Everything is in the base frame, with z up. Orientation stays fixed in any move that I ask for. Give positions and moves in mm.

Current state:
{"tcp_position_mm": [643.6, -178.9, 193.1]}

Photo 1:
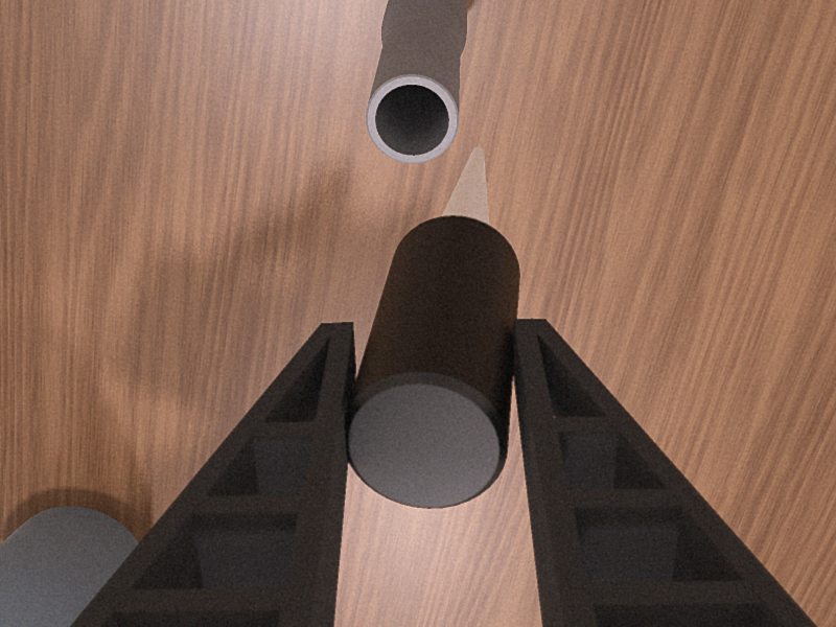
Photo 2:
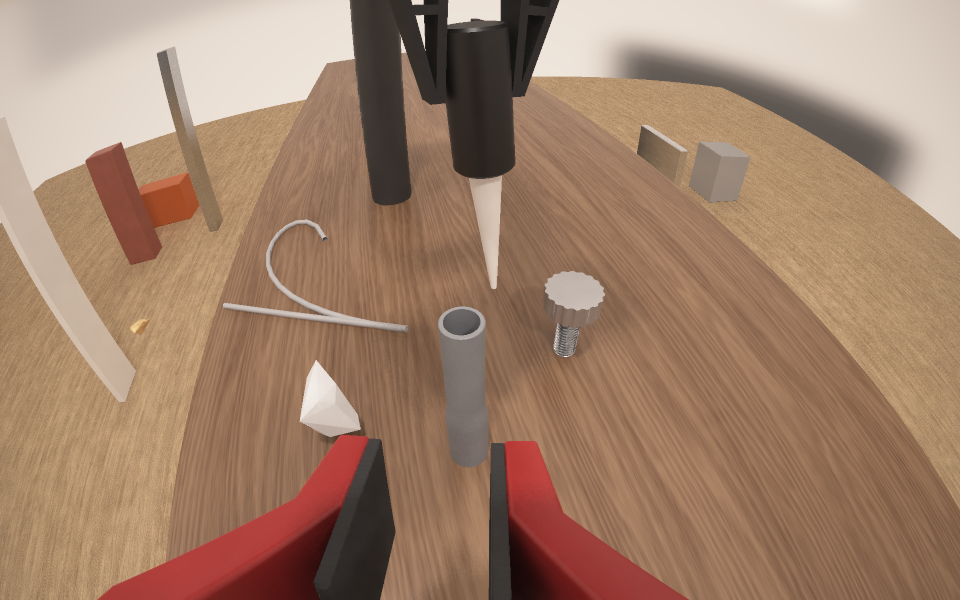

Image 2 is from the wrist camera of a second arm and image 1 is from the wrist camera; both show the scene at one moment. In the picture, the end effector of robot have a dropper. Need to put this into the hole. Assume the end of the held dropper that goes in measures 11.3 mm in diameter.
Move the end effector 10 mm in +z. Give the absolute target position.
[643.6, -178.9, 203.1]
